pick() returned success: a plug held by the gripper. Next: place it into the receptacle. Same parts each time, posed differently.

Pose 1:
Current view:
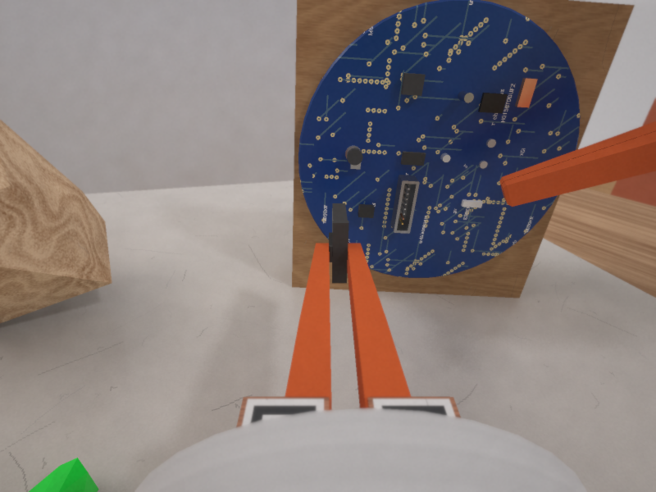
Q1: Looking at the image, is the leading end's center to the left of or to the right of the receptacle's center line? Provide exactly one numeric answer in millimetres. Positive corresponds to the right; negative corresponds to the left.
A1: -30.2
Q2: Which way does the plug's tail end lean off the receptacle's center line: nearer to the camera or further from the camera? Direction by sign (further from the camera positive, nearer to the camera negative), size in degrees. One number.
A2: 0
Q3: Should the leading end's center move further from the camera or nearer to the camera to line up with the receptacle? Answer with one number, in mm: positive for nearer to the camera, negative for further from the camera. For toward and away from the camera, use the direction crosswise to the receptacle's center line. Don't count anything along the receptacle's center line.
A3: -10.8
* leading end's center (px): [338, 229]
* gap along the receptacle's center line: 24.4 mm

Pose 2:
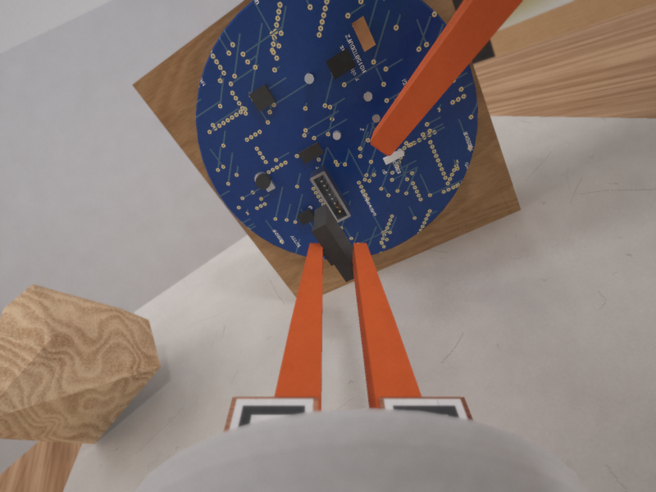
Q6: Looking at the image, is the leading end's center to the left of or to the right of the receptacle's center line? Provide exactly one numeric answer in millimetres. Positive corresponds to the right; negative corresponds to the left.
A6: 2.4
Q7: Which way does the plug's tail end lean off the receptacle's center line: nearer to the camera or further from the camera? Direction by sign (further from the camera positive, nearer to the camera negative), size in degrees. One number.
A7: -1
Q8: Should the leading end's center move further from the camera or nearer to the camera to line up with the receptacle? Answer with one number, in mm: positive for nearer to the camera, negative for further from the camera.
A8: 1.1
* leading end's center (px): [334, 229]
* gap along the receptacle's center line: 28.3 mm

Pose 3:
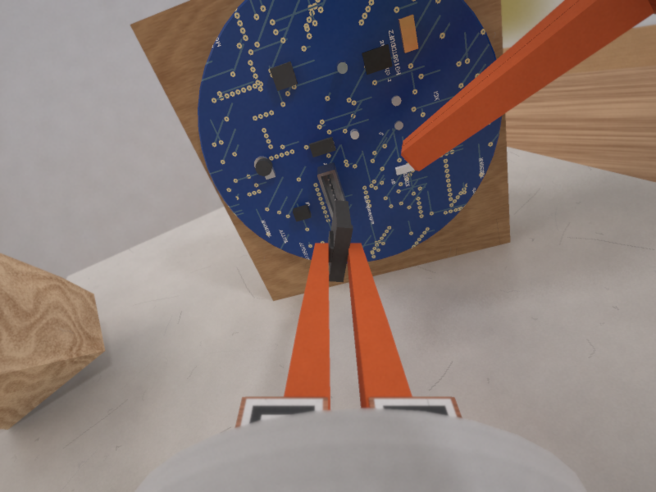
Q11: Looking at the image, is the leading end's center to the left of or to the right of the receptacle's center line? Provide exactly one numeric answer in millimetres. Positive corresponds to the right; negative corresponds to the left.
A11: 0.6
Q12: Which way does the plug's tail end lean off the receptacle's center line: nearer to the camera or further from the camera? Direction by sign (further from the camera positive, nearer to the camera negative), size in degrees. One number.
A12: 4
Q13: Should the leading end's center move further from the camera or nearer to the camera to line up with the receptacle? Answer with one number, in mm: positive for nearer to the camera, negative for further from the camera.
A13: 2.9
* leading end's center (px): [337, 225]
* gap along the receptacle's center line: 18.1 mm

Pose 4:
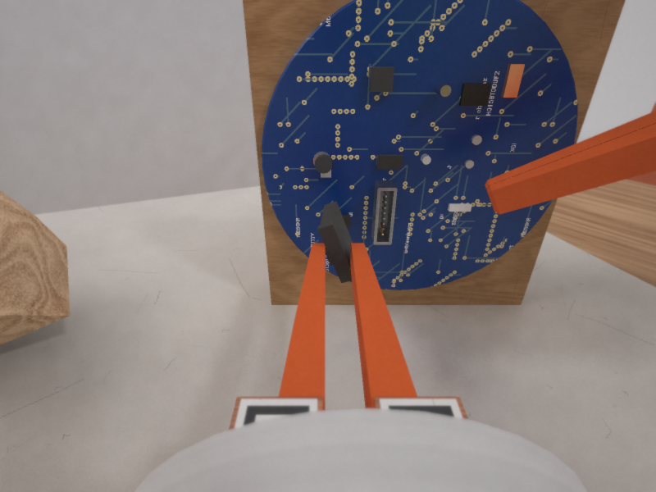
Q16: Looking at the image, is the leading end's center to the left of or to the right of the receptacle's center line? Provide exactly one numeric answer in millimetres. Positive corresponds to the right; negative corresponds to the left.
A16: -18.4
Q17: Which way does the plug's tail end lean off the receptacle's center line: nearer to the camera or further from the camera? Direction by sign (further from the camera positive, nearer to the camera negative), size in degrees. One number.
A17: 2
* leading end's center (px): [340, 227]
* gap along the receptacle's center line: 7.0 mm

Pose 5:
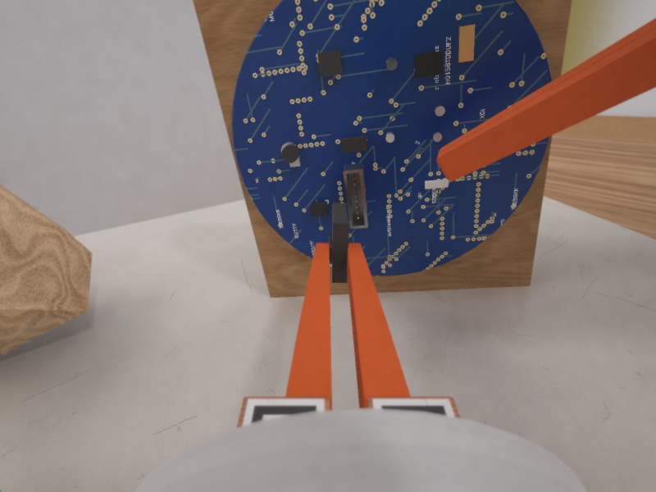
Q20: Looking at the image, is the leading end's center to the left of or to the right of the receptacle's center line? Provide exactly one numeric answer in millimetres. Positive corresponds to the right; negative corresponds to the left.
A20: -5.1
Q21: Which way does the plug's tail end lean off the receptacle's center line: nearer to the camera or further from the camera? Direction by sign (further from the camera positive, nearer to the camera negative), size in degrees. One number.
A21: 0
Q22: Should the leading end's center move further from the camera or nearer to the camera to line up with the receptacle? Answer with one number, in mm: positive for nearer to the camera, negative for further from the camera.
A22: 9.0
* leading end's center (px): [338, 229]
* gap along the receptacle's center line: 11.1 mm
